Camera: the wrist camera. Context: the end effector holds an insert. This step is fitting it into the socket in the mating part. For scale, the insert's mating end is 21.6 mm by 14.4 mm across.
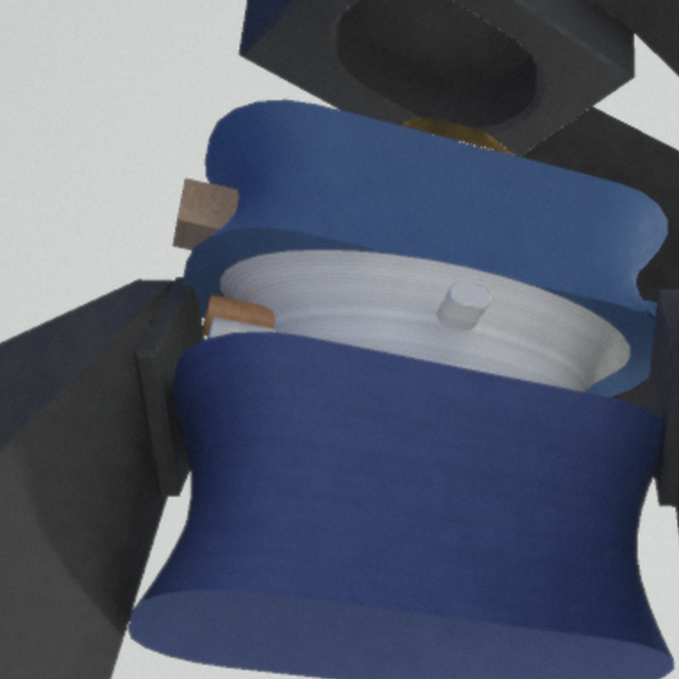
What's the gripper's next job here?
Twist the insert 22° clockwise, as seen from its back end. Shift the insert 1.5 mm left and 1.3 mm to the near side. Then push it straight in.
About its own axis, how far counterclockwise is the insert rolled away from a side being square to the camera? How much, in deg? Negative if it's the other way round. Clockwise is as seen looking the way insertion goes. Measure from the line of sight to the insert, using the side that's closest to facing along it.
-14
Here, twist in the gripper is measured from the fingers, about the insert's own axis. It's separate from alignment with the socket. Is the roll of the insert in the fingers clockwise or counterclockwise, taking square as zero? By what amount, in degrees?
clockwise, 19°
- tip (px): (447, 146)
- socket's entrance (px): (438, 68)
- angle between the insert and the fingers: 32°
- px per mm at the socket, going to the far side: 6.1
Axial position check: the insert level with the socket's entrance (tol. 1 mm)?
no
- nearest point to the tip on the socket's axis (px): (433, 137)
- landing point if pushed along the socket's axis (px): (451, 78)
